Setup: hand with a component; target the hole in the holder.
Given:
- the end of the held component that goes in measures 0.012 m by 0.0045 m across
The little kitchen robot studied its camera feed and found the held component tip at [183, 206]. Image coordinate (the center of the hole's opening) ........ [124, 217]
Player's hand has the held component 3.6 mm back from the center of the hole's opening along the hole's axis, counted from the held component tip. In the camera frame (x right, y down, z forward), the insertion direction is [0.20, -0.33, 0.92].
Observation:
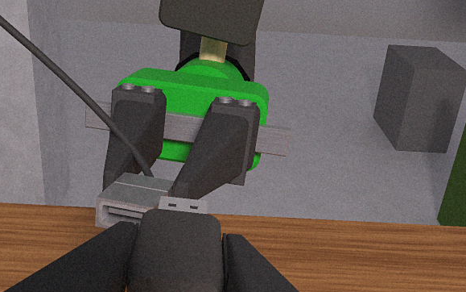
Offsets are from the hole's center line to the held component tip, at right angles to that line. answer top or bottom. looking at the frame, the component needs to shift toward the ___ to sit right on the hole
bottom
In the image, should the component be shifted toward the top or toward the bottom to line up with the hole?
Toward the bottom
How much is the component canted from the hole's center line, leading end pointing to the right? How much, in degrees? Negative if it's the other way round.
-11.3
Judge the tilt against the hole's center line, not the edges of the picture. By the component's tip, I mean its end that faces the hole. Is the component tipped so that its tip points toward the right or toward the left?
Its tip points toward the left.
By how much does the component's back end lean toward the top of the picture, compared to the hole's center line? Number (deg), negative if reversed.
-1.4
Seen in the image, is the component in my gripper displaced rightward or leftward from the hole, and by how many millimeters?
Rightward, 17 mm
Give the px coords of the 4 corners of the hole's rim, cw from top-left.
[102, 204], [147, 212], [145, 229], [101, 221]
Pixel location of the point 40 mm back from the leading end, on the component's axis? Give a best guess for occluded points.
[174, 284]
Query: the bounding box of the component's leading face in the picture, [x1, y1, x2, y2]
[158, 195, 207, 216]
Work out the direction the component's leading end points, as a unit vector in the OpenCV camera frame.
[0.01, -0.36, 0.93]
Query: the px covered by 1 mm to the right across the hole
3.5
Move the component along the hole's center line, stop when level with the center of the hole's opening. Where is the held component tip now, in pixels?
[186, 201]
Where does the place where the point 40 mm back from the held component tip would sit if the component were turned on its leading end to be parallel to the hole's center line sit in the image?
[133, 277]
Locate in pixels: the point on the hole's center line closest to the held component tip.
[119, 222]
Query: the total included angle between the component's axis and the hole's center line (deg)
11.4°
